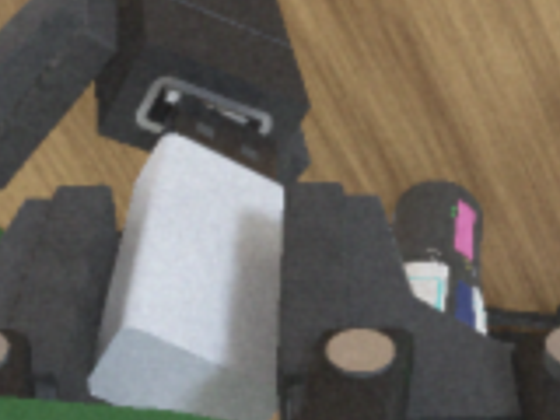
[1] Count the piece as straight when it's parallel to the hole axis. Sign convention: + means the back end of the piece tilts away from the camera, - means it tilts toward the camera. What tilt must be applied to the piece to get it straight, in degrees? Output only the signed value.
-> +7.0
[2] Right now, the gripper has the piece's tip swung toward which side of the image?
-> Right
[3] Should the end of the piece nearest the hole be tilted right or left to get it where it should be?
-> left
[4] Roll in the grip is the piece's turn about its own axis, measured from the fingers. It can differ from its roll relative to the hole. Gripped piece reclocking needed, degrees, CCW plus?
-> +31.3°
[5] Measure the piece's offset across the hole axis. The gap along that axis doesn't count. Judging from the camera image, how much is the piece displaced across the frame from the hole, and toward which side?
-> 1.5 mm toward the right
